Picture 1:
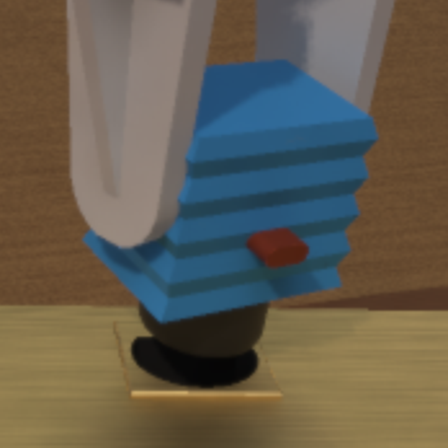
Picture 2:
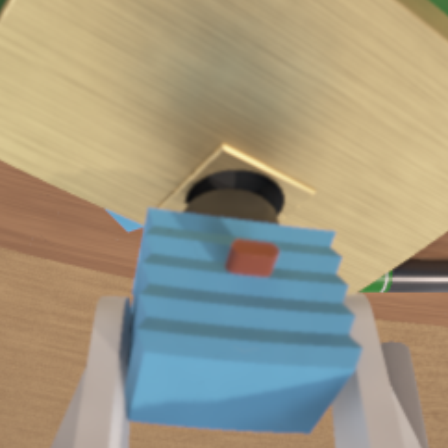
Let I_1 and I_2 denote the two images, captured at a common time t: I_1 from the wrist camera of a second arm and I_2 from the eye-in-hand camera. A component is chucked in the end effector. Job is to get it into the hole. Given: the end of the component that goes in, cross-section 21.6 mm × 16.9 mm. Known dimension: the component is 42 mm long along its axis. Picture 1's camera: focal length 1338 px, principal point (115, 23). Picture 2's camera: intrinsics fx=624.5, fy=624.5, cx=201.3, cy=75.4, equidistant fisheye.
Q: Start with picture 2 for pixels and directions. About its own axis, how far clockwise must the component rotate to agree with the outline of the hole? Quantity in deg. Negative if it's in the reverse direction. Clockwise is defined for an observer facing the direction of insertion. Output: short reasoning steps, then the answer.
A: Across its tip, its midline runs from (180, 218) to (274, 230)
Matched to the hole, that would run from (188, 204) to (265, 243)
So it's rolled about 25° counterclockwise
So: 25
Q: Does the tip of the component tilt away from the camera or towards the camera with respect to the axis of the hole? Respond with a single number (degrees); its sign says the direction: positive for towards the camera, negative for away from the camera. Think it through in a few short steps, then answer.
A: If it were straight, the component would be seen about 52° from end-on
It's seen about 44° from end-on
Its back end leans 52 - 44 = 8° towards the camera, so its tip points away from the camera
So: -8
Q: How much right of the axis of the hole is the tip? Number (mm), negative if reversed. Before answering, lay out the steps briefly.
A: Tip at (228, 225), hole at (234, 203)
Gap along the axis ≈ 5.2 mm
Pushed straight in, it lands at (227, 206)
Its miss has a component of 7.6 px left
Scale that way ≈ 4.62 px/mm
Offset = 7.6 / 4.62 = 1.6 mm
So: -1.6
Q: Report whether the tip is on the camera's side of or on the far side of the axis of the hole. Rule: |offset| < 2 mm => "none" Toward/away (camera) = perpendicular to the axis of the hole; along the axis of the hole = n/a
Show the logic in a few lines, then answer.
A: Picture 2: tip at (228, 225), hole at (234, 203)
Picture 1: tip at (199, 321), hole at (194, 354)
Let g be the gap along the axis, d the offset away from picture 2's camera, and s the offset to the right in picture 2
s ≈ -1.6 mm
In picture 2 it looks 4.6 mm out along the axis: 0.77 g + 0.64 d + 0.01 s = 4.6
In picture 1 it looks 0.3 mm across the axis (right is positive): -0.78 d - 0.63 s = 0.3
Solving: g = 5.2 mm, d = 0.9 mm
So: none
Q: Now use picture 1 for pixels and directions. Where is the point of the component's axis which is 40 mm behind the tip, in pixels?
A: (243, 107)
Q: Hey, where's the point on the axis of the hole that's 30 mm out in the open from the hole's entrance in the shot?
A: (210, 188)
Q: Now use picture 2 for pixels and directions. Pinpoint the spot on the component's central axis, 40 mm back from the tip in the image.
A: (236, 388)
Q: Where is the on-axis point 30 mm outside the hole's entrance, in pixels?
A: (240, 325)
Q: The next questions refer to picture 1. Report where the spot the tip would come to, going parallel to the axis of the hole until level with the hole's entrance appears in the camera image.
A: (196, 349)
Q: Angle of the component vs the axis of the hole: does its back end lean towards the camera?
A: Yes
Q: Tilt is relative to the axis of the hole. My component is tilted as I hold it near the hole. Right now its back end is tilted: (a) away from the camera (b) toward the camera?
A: b
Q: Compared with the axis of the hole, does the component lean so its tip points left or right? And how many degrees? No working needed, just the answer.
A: Left, 5°
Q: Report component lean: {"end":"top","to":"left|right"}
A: {"end":"top","to":"right"}
